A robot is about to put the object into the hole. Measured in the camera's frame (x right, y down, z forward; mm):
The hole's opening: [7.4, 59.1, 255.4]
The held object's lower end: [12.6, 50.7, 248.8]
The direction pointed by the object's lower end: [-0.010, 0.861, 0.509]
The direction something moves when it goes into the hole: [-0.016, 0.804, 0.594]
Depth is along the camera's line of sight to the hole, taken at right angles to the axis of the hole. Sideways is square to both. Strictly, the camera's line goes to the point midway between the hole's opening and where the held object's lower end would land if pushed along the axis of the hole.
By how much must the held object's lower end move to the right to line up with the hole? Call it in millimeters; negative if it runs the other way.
-5.0
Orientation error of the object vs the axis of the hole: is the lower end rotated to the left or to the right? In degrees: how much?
right, 1°
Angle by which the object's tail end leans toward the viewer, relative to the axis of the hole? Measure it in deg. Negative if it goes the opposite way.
-6
